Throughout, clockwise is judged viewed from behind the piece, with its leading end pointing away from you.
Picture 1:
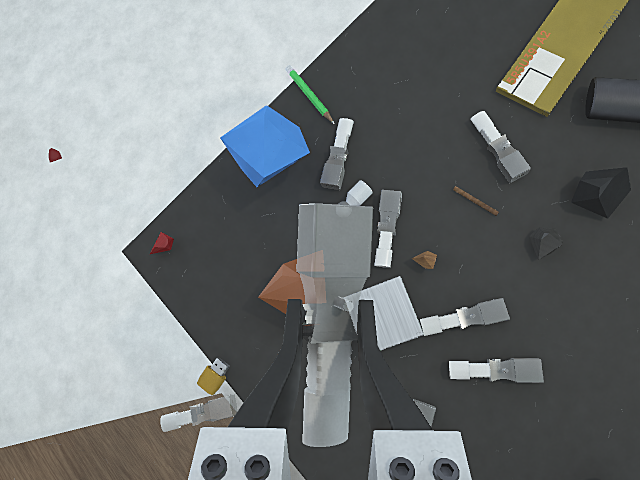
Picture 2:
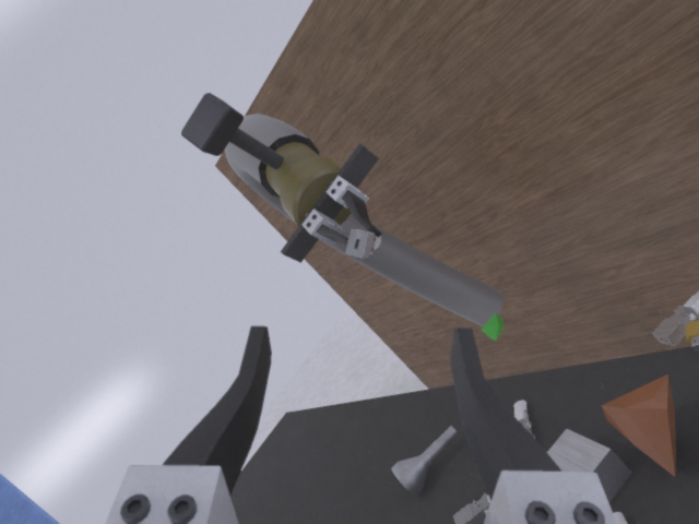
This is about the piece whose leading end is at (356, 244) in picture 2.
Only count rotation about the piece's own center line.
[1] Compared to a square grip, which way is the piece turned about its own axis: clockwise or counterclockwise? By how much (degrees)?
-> clockwise, 23.7°

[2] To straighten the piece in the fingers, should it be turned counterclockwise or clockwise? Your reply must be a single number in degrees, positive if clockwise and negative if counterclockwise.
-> -23.7
